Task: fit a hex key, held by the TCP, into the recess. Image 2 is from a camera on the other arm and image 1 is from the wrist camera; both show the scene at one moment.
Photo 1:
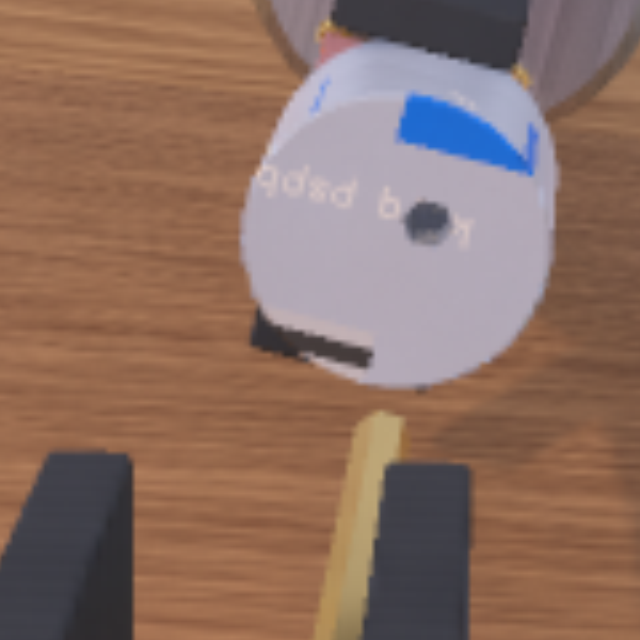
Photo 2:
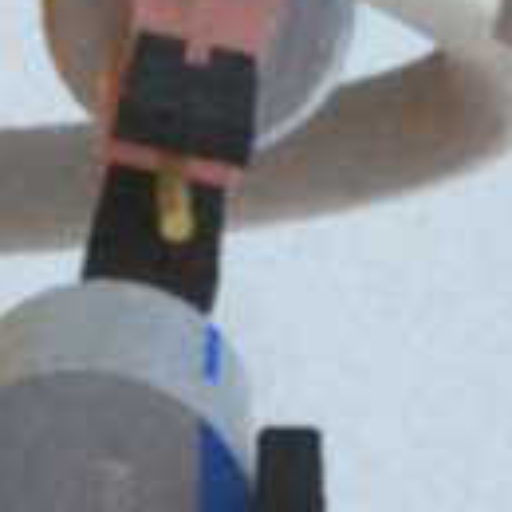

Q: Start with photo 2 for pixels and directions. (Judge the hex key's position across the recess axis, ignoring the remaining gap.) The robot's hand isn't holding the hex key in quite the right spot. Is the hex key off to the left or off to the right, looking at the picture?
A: It's off to the right.

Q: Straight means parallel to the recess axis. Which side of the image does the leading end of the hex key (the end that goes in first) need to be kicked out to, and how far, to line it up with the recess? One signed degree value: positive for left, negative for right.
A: 5°
